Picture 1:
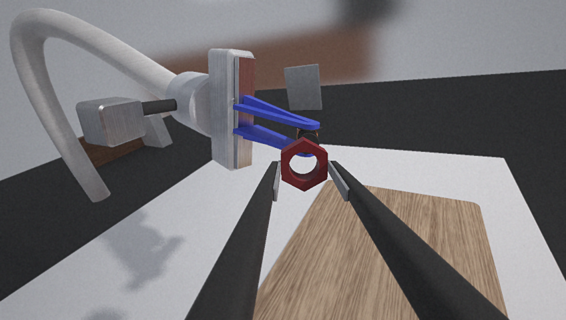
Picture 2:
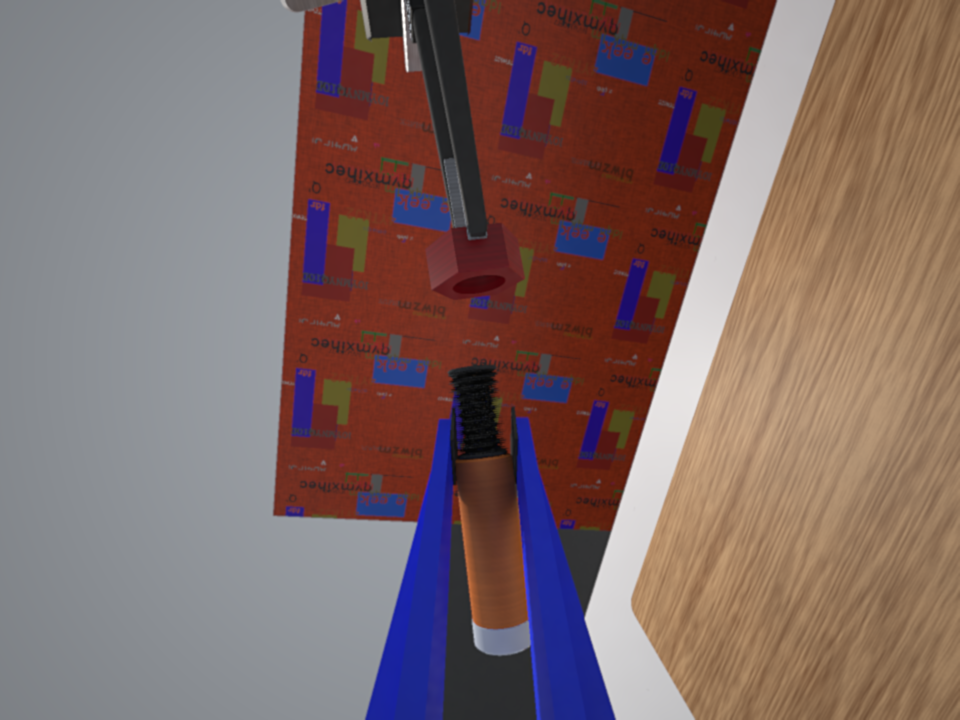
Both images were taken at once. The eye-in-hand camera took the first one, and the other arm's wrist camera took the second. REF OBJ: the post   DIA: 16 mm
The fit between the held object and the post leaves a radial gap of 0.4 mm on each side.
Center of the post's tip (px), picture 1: (308, 143)
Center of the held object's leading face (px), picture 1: (302, 160)
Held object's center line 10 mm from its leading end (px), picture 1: (303, 165)
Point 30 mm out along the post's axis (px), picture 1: (310, 154)
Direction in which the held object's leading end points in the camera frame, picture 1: [0.04, -0.24, 0.97]
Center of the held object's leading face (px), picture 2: (479, 284)
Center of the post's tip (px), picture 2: (472, 368)
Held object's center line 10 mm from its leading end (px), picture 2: (474, 254)
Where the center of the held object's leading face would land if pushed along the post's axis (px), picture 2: (489, 364)
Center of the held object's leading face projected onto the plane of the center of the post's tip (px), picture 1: (302, 150)
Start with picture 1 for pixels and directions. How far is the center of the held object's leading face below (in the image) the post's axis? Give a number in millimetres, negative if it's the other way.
+5.0
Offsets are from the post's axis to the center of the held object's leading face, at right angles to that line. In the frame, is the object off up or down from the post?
down
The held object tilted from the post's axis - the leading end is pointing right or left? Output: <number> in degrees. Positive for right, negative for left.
-2.5
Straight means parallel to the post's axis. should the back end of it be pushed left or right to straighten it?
left
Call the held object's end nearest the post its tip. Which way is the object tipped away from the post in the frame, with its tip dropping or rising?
dropping
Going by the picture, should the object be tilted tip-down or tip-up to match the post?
tip-up
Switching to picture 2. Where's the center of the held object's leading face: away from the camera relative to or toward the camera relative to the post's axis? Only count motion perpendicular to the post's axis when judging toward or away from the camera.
Toward
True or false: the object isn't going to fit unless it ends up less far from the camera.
False
